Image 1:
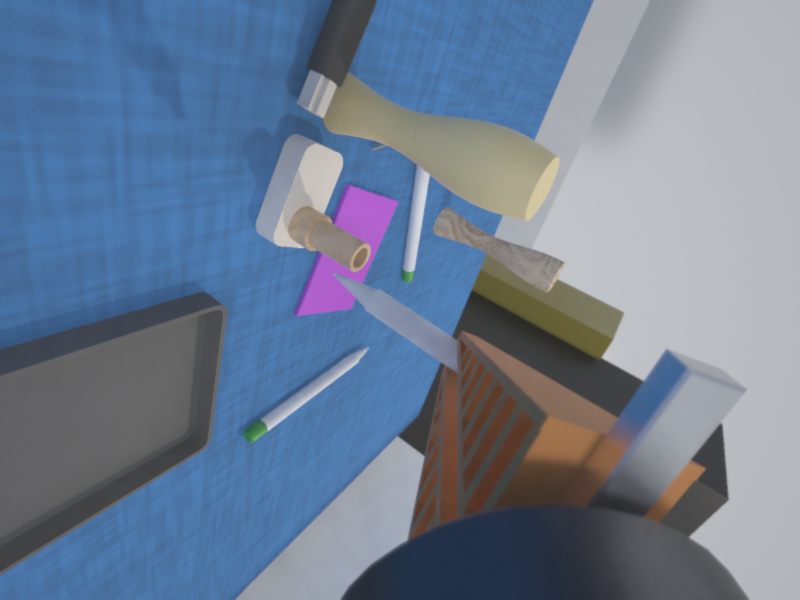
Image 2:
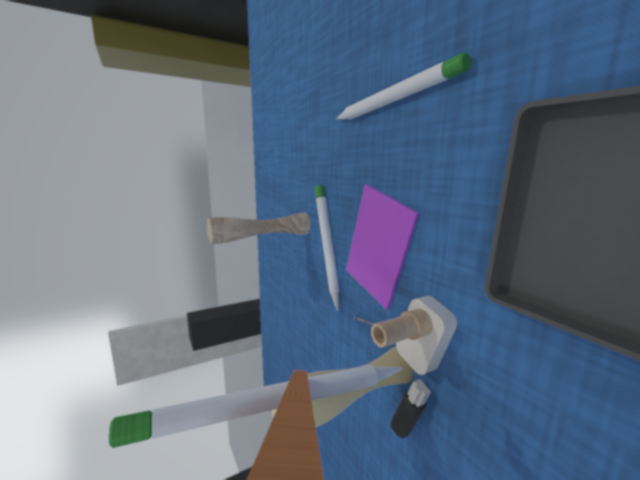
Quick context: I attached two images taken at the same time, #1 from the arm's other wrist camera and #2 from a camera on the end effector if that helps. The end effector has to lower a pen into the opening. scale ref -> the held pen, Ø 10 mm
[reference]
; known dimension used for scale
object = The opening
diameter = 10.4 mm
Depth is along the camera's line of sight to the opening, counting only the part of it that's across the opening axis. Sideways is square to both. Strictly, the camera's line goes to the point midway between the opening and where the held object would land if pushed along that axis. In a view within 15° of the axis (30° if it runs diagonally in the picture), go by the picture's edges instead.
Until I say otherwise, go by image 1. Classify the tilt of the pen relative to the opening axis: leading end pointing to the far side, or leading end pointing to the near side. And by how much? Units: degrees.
6° to the near side

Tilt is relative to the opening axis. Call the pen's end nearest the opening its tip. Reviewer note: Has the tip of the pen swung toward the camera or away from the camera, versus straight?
The tip has swung 6° toward the camera.

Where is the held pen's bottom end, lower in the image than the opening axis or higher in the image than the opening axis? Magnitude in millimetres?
12 mm lower

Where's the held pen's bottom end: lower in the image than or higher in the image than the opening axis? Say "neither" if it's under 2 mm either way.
lower

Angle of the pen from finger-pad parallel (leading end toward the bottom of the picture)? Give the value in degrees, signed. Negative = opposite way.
-5

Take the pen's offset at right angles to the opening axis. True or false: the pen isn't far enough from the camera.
True

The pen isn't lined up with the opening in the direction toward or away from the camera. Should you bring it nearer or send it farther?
Farther

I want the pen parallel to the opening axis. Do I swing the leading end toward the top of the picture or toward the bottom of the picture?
down

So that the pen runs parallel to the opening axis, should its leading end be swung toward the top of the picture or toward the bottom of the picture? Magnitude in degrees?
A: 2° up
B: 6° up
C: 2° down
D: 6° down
C
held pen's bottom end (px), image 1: (333, 273)
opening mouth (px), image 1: (361, 258)
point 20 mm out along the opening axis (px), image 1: (395, 278)
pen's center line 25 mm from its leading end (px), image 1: (383, 306)
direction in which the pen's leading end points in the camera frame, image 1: [-0.81, -0.53, 0.26]
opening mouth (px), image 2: (378, 335)
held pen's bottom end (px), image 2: (402, 368)
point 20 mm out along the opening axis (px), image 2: (352, 343)
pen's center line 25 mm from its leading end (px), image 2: (363, 376)
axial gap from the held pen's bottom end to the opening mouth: 7 mm
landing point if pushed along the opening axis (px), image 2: (411, 364)
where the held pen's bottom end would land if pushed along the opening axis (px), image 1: (321, 265)

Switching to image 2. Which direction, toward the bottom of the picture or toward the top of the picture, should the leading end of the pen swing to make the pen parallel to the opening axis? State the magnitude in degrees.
7° up

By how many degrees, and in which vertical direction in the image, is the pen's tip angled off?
7° down
